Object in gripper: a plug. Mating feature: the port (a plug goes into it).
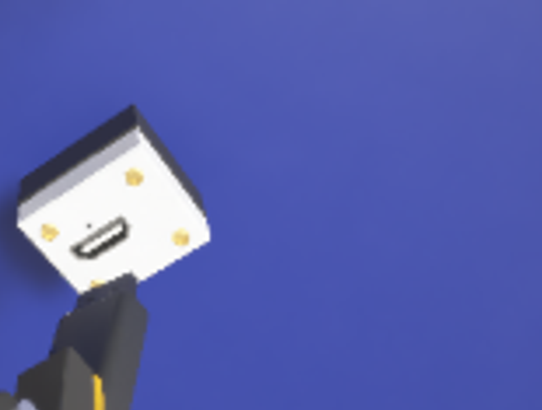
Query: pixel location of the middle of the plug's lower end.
[111, 288]
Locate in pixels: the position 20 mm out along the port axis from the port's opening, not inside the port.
[104, 288]
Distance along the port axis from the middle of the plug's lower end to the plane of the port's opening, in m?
0.0258 m
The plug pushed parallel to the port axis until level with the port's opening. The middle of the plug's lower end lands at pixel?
[106, 226]
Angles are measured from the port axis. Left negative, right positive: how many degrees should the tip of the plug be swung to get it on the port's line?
-12°
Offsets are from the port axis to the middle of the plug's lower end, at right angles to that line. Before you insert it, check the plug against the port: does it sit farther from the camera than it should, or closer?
Closer
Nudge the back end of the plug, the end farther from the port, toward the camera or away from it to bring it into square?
Toward the camera
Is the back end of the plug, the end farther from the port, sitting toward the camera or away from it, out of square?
Away from it
